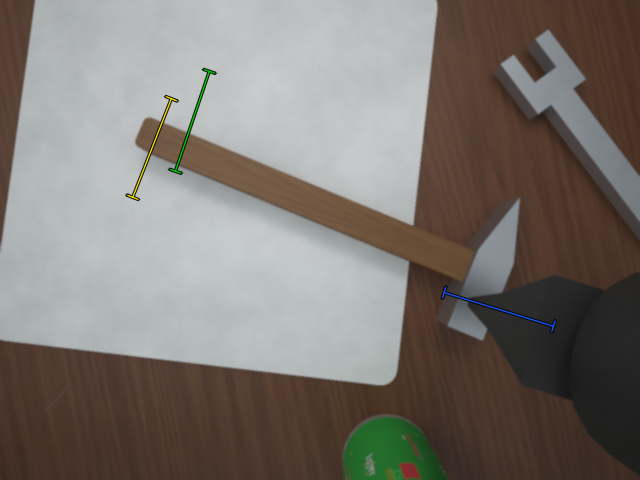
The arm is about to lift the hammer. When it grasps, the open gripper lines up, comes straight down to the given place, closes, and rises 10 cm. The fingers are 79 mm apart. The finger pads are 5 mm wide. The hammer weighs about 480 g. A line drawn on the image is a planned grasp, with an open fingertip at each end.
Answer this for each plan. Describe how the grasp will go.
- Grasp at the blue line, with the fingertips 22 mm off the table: It's held firmly, and lifts cleanly.
